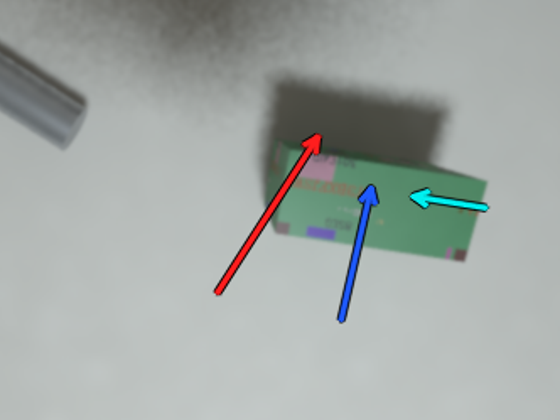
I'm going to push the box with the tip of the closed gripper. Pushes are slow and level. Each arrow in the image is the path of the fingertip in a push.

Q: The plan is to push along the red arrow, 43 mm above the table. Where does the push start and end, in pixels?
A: From (217, 292) to (317, 137)

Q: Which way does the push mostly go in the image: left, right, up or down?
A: up

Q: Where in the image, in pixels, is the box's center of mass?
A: (360, 194)

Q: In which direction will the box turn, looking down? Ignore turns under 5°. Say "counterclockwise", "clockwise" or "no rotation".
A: clockwise
